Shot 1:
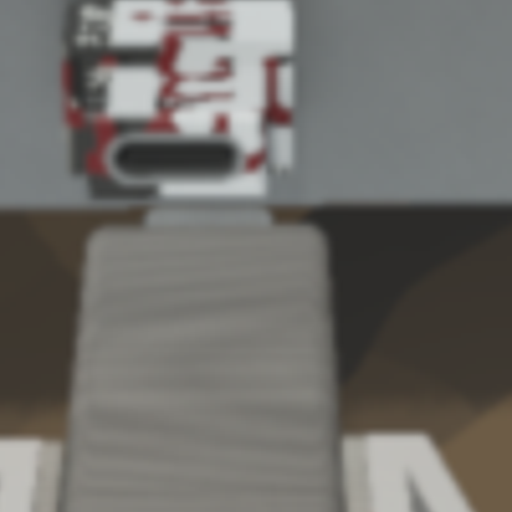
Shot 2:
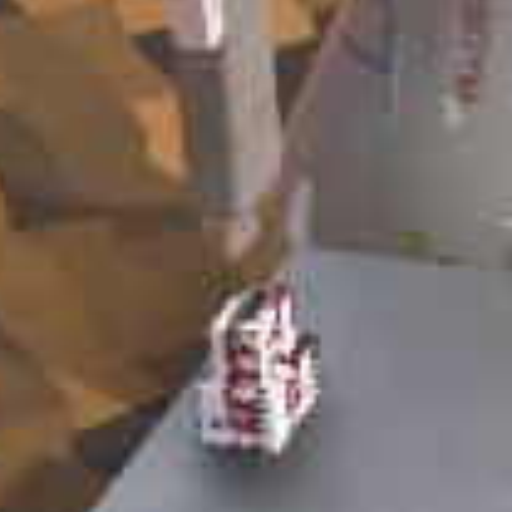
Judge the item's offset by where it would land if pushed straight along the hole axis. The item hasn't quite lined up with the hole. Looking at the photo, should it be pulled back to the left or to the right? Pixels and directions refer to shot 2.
It should be pulled back to the right.
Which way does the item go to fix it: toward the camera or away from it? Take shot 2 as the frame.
Away from the camera, 2 mm.
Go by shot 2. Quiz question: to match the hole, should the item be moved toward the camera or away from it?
Away from it
